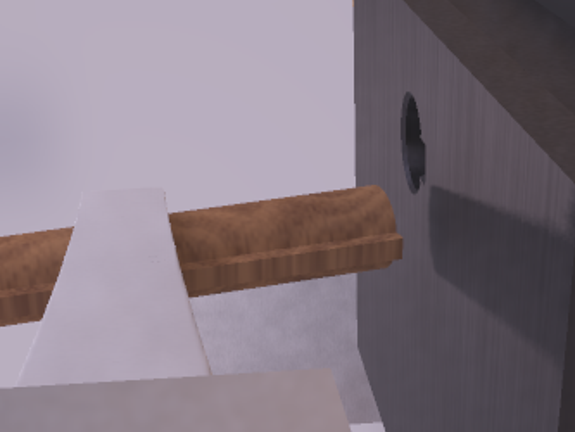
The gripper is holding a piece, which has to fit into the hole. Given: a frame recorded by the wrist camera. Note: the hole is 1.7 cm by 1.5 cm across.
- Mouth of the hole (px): [411, 143]
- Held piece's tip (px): [378, 226]
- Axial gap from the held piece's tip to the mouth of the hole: 0.0066 m
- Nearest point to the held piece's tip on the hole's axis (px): [368, 147]
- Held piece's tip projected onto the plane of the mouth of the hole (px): [421, 222]
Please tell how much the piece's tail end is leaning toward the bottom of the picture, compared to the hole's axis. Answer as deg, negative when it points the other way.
2
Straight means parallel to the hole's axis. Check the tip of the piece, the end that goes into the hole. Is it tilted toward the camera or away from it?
Away from it
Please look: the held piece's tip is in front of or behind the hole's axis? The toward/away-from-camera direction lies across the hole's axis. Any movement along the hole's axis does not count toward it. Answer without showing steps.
In front
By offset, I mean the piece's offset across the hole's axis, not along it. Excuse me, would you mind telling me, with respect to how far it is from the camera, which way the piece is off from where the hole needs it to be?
Too near the camera
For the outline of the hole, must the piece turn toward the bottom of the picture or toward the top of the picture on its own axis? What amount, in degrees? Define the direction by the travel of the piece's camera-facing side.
0°
